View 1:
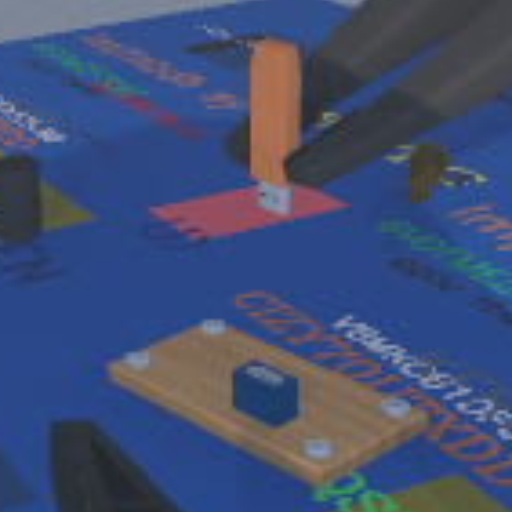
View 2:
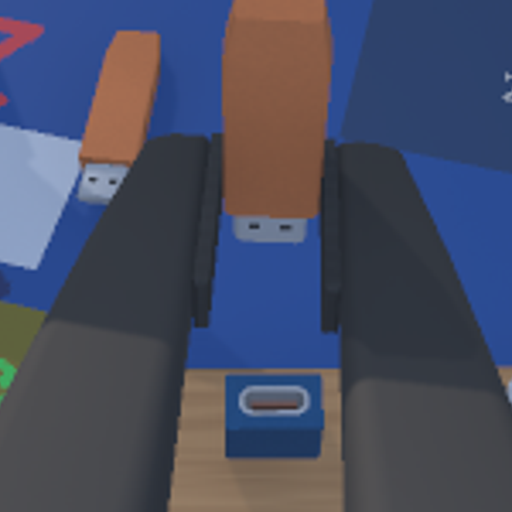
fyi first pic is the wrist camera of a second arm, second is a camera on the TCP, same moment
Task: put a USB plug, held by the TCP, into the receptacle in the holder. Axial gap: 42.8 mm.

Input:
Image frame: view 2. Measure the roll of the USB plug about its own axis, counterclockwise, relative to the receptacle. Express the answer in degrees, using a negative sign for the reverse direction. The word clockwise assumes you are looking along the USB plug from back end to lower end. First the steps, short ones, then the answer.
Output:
Across its lower end, its midline runs from [234, 232] to [304, 235]
Matched to the receptacle, that would run from [234, 234] to [304, 234]
So it's rolled about 3° clockwise
Final answer: -3
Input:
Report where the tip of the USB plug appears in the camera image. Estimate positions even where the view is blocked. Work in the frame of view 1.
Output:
[274, 209]
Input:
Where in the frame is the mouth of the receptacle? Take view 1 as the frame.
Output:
[265, 374]
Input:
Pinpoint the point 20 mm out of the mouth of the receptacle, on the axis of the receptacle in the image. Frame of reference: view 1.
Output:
[266, 298]
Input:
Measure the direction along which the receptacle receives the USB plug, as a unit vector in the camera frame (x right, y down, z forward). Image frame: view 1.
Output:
[0.07, 0.92, 0.38]
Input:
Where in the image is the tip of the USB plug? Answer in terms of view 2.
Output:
[269, 234]
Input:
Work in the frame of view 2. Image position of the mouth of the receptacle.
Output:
[274, 400]
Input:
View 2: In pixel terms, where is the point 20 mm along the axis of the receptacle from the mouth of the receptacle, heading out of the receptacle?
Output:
[278, 330]
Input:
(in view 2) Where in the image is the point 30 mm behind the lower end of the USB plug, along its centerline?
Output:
[277, 62]
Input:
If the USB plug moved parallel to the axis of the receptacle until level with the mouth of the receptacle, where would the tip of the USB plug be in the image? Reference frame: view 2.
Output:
[262, 400]
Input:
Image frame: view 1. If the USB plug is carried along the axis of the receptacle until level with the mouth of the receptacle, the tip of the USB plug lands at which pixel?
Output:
[270, 377]
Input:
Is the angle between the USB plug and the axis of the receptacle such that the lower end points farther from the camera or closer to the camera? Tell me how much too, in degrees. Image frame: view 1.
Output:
Farther, 1 degree
